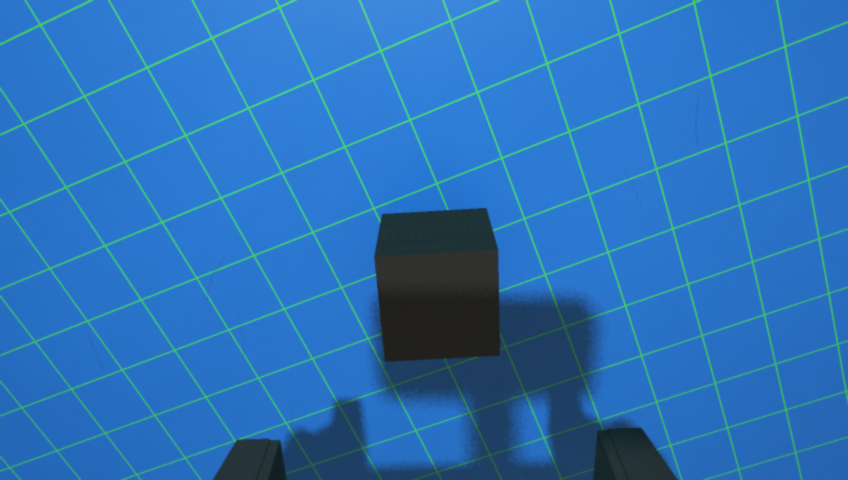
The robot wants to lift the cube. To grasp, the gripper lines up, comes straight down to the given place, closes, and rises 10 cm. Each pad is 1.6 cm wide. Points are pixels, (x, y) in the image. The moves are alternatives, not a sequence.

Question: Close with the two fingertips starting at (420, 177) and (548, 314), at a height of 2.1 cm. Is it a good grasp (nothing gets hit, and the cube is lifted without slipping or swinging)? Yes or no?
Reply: No

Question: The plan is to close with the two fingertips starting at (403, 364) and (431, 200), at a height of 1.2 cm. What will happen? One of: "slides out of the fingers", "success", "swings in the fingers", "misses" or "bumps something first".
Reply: success

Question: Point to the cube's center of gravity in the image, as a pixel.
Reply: (438, 281)

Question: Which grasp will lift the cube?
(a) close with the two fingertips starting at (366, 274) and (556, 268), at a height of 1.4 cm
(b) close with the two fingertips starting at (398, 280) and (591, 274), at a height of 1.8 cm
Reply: (a)

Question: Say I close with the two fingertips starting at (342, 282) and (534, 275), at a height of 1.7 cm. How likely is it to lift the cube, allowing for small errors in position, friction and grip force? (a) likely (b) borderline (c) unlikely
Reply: a

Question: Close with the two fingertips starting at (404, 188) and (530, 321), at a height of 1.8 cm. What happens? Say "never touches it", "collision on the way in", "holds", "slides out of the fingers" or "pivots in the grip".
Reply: slides out of the fingers

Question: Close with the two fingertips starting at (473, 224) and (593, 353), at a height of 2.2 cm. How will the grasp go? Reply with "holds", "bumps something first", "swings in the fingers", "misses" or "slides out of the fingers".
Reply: bumps something first

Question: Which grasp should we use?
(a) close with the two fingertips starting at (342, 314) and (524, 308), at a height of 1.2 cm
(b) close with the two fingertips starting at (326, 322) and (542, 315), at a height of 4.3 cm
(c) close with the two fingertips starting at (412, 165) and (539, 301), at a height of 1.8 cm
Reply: (a)

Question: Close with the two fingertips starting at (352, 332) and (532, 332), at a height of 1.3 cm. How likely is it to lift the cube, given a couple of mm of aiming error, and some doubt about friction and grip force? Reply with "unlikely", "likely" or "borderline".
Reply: borderline

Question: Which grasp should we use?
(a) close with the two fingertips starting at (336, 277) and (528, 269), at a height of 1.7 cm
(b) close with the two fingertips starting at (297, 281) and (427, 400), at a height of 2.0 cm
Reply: (a)
